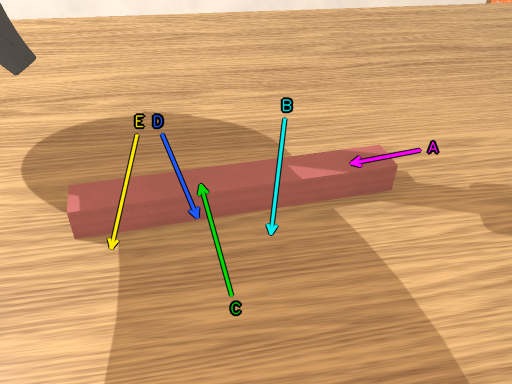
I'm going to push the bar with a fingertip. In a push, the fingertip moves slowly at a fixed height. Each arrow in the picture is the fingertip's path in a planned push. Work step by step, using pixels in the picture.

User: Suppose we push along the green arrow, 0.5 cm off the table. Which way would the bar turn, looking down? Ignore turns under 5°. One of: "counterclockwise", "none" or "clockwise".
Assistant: Center of mass: (240, 188)
Path: (231, 295) to (201, 185)
Looking along the push, its line passes 1.6 cm left of the center of mass.
Pushing on the left turns it clockwise.
Answer: clockwise
